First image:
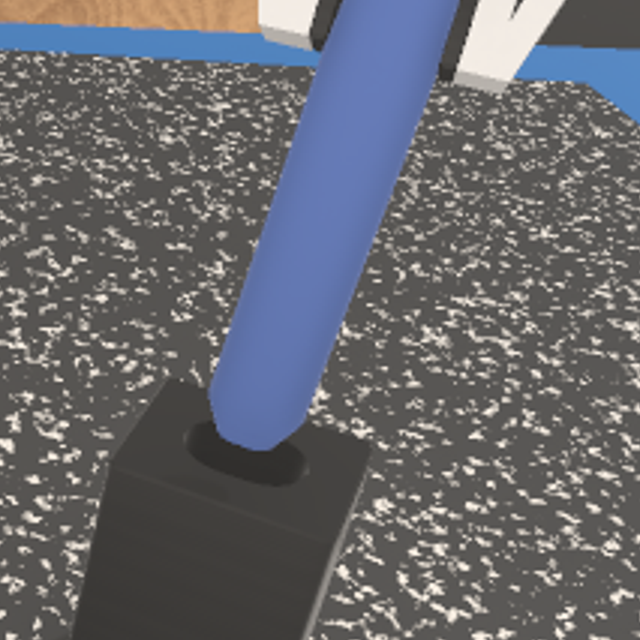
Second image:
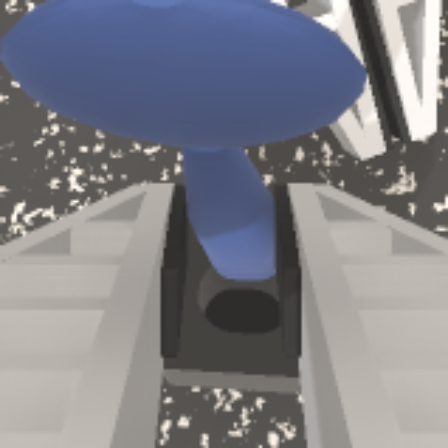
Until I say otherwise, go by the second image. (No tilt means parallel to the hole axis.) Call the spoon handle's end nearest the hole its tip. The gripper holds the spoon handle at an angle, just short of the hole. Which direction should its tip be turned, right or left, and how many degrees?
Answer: Left, 3 degrees
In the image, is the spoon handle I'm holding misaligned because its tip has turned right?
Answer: Yes
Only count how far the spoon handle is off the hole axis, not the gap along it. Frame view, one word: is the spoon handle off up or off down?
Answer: up
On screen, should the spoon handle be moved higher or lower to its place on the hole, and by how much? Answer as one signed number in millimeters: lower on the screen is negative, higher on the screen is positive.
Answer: -5 mm
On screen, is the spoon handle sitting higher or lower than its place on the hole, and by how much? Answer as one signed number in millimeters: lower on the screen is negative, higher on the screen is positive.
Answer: +5 mm
